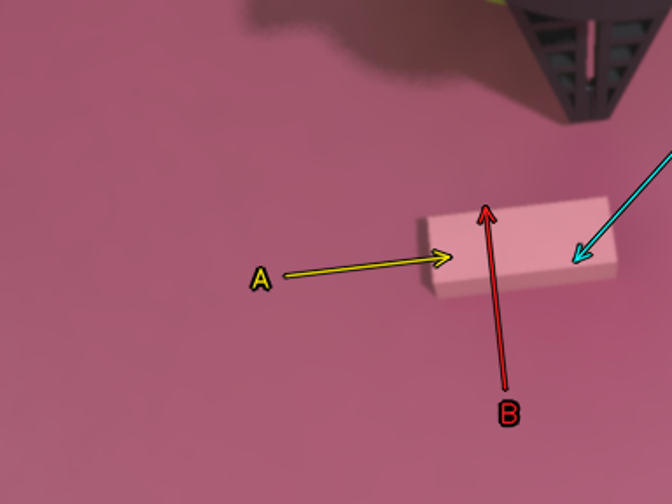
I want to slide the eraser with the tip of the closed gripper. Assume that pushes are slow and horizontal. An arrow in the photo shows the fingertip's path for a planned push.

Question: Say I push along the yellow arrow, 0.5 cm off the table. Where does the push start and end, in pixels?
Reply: From (285, 276) to (448, 257)

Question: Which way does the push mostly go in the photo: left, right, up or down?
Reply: right

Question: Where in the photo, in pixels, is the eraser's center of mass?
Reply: (522, 247)

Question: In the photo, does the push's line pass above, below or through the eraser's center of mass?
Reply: Through it

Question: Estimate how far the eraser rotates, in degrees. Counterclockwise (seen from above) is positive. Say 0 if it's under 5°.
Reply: 0
